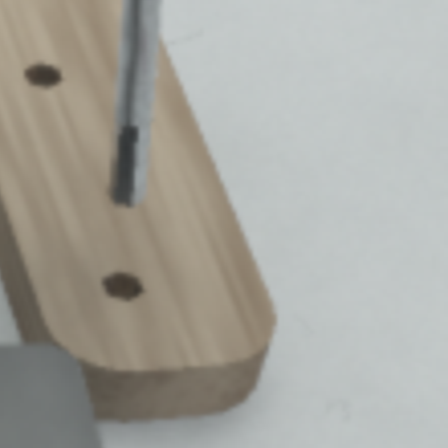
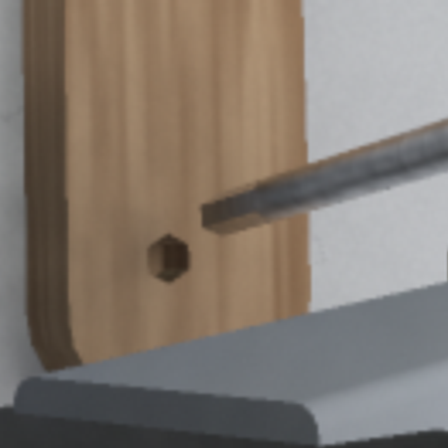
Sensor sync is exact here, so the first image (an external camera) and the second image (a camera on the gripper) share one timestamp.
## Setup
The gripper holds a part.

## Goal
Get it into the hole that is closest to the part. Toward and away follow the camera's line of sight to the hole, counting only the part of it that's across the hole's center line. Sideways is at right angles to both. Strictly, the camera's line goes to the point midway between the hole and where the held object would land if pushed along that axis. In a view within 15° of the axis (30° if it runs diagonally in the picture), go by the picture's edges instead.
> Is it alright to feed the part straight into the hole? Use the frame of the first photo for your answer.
Not yet. Tilt the part's tail end 8° to the right and 4° nearer to the camera, pivoting on its leading end. Shift the part 1.9 mm to the right and 3.1 mm nearer to the camera. Then slide it straight in.
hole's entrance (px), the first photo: (122, 286)
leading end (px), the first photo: (126, 198)
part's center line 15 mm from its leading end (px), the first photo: (136, 72)
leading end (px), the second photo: (218, 215)
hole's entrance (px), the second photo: (168, 258)
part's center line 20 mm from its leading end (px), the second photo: (336, 179)
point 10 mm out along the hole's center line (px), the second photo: (232, 257)
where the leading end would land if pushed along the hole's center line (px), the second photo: (163, 218)
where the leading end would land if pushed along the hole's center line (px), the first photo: (109, 262)

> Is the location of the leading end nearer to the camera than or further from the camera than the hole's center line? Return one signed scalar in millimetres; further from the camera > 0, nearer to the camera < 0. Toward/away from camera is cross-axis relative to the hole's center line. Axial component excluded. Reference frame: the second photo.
-0.5
